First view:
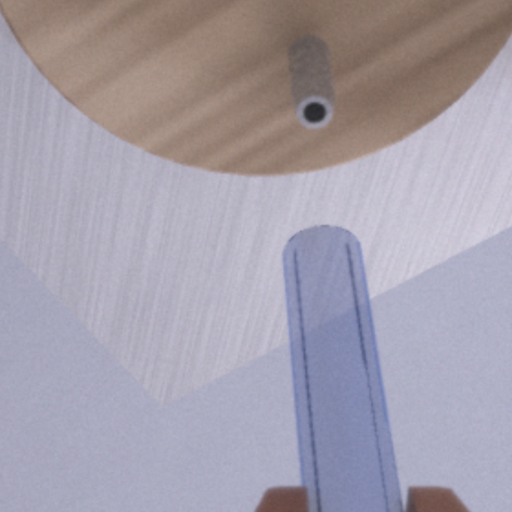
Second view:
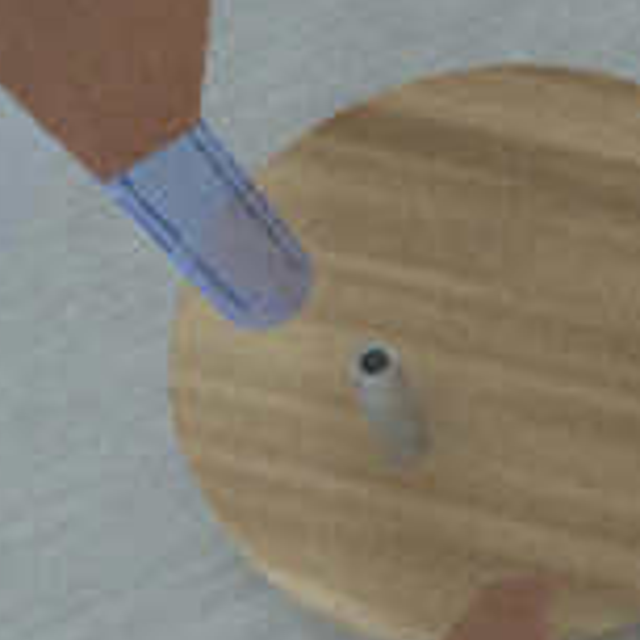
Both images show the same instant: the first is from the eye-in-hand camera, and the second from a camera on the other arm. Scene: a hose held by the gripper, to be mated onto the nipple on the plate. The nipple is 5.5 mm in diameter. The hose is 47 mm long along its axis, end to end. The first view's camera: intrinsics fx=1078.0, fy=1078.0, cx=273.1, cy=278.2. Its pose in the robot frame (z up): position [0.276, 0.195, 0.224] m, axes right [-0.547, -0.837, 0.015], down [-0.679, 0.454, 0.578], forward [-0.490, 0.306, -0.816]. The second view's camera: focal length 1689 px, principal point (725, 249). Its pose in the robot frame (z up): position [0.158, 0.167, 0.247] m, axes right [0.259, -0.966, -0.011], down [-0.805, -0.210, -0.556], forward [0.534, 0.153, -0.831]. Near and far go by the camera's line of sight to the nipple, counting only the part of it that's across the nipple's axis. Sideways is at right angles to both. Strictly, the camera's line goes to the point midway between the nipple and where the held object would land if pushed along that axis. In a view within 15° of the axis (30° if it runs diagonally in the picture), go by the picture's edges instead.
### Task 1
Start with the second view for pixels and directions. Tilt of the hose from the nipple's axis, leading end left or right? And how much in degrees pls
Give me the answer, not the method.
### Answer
Right, 9°

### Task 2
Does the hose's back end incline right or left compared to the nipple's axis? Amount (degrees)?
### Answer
Left, 9°

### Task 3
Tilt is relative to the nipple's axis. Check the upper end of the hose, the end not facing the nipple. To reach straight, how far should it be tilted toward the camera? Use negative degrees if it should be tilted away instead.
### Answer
-5°

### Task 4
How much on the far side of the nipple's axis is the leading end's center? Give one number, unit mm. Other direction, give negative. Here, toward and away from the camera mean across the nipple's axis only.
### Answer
-2

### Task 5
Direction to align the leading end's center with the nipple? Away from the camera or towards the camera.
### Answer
Away

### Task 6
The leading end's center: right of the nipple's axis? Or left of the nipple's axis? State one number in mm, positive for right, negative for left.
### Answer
-6

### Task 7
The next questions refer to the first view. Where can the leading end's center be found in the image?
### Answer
(321, 252)

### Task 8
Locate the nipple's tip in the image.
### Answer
(314, 112)

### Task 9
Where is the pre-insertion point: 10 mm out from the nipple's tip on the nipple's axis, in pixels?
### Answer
(318, 154)

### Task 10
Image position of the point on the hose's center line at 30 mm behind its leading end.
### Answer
(351, 495)

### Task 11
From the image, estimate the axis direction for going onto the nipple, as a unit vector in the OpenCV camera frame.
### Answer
[-0.01, -0.58, 0.82]

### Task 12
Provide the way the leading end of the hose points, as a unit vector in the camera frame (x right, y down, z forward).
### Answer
[-0.05, -0.71, 0.71]

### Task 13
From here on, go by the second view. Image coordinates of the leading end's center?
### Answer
(266, 284)

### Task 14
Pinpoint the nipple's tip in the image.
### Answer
(374, 362)

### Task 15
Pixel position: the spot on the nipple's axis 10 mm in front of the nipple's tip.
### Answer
(353, 305)

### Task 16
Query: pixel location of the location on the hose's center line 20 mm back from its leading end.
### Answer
(167, 169)

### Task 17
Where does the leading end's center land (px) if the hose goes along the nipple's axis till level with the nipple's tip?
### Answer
(317, 402)

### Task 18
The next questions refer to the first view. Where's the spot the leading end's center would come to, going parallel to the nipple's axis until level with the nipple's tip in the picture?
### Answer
(313, 160)

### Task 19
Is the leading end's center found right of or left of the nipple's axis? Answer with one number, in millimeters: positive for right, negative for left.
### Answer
-1

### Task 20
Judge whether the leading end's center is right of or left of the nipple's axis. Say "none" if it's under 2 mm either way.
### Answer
none

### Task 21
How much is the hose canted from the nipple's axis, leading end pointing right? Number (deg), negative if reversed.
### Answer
-1
